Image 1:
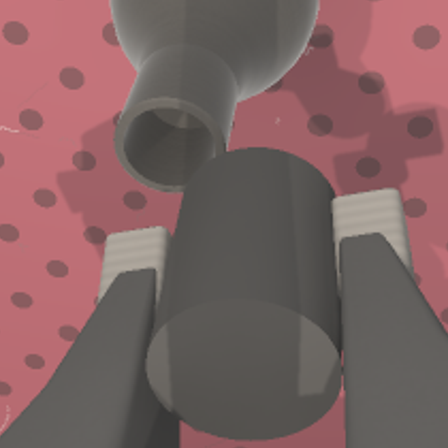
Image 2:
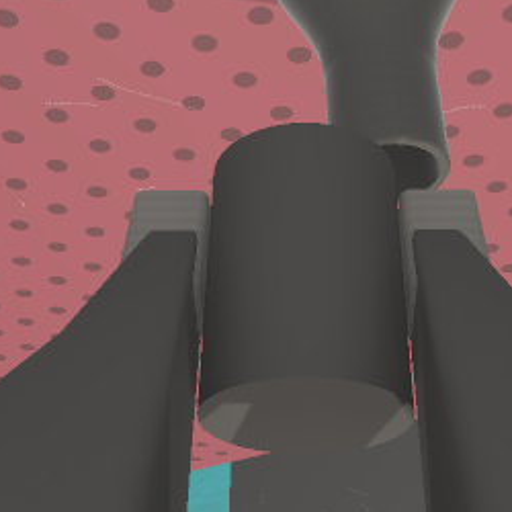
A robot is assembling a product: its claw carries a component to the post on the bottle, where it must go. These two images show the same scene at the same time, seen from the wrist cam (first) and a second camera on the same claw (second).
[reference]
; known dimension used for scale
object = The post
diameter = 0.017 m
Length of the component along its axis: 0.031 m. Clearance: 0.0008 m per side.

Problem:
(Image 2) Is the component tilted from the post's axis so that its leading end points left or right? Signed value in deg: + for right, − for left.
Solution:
+1
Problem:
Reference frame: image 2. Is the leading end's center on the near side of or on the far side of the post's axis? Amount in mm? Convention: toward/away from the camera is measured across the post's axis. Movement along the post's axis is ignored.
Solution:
10.2 mm to the near side
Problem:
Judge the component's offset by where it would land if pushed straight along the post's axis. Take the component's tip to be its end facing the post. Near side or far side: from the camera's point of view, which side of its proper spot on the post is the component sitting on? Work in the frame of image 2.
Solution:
Near side
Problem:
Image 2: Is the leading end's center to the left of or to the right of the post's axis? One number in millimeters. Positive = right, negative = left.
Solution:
-11.4
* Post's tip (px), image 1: [169, 147]
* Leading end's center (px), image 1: [260, 212]
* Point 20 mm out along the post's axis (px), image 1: [144, 231]
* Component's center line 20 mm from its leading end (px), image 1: [250, 308]
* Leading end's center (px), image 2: [304, 176]
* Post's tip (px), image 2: [390, 173]
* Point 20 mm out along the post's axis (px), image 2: [403, 304]
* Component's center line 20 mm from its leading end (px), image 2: [304, 322]
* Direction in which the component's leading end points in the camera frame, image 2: [0.01, -0.79, 0.62]
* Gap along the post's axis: 6.6 mm
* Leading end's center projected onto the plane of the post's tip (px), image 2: [302, 135]
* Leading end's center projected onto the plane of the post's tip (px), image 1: [263, 186]
